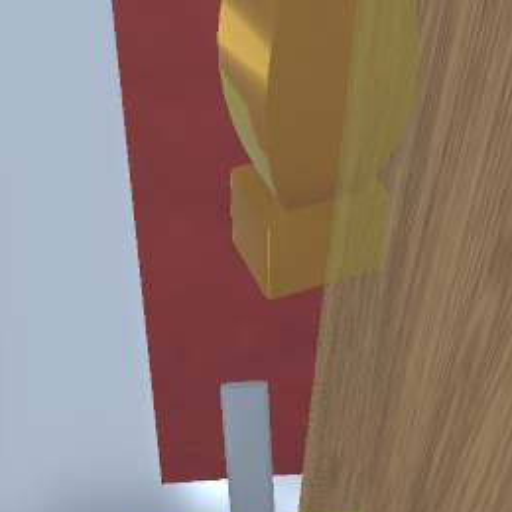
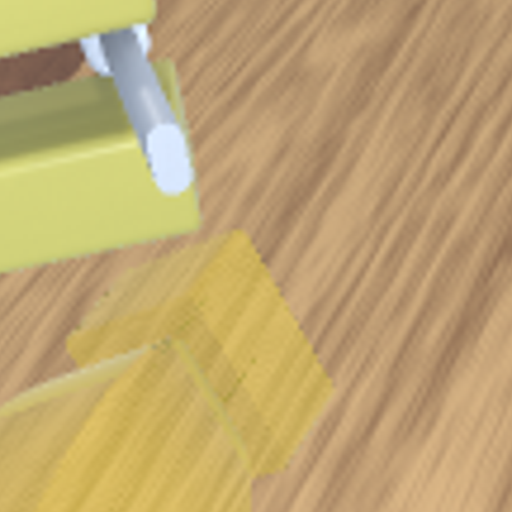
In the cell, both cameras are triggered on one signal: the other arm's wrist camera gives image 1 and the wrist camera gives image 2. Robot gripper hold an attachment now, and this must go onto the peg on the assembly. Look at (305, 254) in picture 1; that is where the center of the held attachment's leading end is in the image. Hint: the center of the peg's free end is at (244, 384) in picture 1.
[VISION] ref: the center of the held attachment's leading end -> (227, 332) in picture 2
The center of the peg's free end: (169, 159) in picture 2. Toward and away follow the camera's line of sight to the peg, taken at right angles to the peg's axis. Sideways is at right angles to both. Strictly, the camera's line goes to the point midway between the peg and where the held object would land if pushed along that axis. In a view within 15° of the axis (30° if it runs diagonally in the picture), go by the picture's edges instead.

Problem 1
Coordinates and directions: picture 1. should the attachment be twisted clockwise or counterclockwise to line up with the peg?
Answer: clockwise

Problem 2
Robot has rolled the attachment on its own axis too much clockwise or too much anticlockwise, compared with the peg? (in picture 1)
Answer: anticlockwise
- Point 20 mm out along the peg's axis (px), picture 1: (234, 243)
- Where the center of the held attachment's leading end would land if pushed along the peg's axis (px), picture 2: (194, 253)
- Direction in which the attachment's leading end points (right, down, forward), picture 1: [0.00, 0.58, 0.82]
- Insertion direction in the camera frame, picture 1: [0.06, 0.93, 0.37]

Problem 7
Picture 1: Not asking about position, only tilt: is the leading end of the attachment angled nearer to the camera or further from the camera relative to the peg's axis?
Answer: Further
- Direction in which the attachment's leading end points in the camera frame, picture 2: [0.47, -0.56, 0.69]
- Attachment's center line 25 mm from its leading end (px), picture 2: (106, 495)
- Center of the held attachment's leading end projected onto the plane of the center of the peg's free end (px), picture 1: (310, 379)
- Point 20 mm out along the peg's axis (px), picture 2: (204, 240)

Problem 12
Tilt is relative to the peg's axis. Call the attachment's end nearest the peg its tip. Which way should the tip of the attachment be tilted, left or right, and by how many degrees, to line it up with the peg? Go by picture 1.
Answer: Right, 2.8 degrees

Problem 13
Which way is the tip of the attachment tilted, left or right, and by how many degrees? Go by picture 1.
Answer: Left, 2.8 degrees
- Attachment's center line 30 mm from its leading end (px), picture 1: (317, 39)
